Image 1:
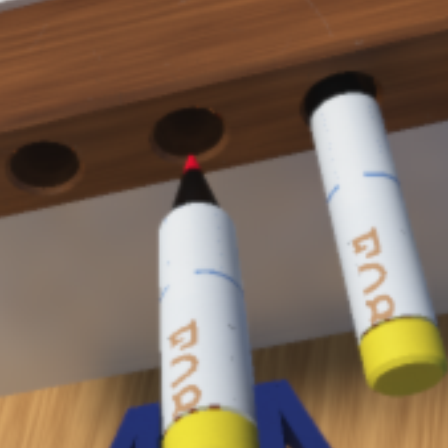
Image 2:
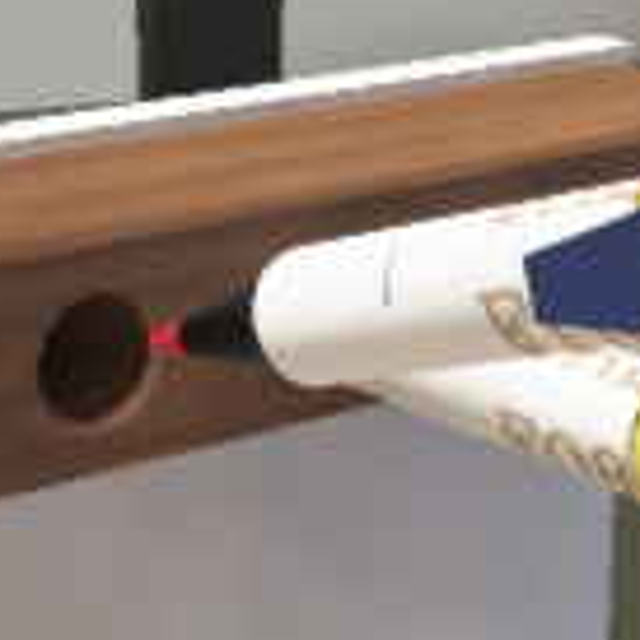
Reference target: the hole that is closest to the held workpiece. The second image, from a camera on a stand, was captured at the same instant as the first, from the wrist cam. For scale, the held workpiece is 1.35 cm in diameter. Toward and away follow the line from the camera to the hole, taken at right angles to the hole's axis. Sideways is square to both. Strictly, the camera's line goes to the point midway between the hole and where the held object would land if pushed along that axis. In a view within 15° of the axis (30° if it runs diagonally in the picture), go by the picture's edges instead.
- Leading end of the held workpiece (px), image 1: (191, 158)
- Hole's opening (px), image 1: (189, 136)
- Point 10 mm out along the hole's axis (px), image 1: (194, 174)
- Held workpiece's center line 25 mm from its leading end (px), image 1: (196, 228)
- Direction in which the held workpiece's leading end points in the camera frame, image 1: [0.00, -0.65, 0.76]
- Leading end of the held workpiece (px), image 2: (155, 342)
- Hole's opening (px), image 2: (101, 360)
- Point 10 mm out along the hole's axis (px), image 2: (155, 383)
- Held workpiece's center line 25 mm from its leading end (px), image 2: (297, 319)
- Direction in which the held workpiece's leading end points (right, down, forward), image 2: [-0.60, 0.15, 0.78]
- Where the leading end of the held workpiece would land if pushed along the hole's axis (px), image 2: (103, 321)
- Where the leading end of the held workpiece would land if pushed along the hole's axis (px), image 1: (186, 121)
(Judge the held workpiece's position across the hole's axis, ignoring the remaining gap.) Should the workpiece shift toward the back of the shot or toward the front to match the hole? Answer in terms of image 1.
Toward the back
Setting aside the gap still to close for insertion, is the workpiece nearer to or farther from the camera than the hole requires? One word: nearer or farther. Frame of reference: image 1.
nearer
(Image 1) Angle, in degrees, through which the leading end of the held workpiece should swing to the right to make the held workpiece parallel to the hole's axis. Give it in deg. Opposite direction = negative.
-2
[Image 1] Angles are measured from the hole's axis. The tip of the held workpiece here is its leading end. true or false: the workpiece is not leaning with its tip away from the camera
false
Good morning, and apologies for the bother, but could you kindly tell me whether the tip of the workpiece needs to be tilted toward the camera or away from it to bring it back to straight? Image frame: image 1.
Toward
